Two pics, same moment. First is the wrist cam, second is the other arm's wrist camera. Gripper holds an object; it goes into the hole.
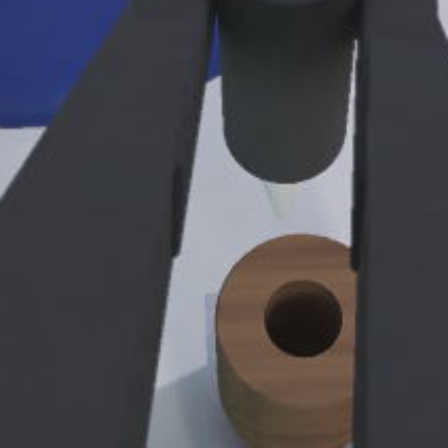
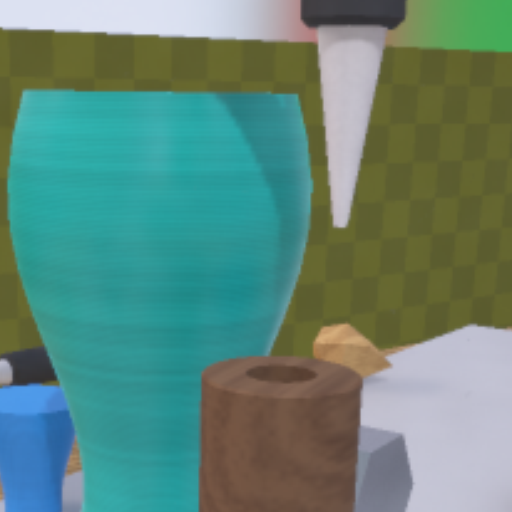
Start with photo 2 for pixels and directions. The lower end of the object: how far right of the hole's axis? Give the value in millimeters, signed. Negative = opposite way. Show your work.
Tip at [340, 226], hole at [281, 373]
Gap along the axis ≈ 20.5 mm
Pushed straight in, it lands at [331, 375]
Its miss has a component of 50.1 px right
Scale that way ≈ 7.25 px/mm
Offset = 50.1 / 7.25 = 6.9 mm
Answer: 6.9
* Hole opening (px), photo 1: [303, 318]
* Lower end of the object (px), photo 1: [282, 212]
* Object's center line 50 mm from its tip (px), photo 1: [287, 22]
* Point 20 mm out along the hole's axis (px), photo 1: [307, 265]
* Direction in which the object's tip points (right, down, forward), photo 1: [0.00, 0.54, 0.84]
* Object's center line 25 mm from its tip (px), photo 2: [352, 26]
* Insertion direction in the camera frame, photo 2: [-0.01, 0.95, 0.31]
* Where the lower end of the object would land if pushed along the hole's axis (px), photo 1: [279, 269]

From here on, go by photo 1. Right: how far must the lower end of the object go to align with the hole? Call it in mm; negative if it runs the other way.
3.4
